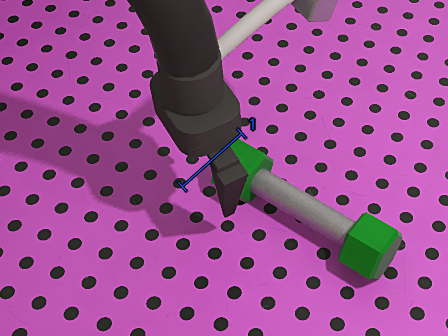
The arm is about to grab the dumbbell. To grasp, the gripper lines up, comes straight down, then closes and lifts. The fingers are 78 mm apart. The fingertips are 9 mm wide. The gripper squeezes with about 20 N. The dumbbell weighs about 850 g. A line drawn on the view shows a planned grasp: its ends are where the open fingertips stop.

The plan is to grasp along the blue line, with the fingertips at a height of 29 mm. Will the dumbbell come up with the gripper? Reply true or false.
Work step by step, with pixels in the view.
Open fingertips: (182, 186) and (241, 133)
Way in: clear.
Between the pads: nothing. They close 3 mm to the side of it.
Answer: false
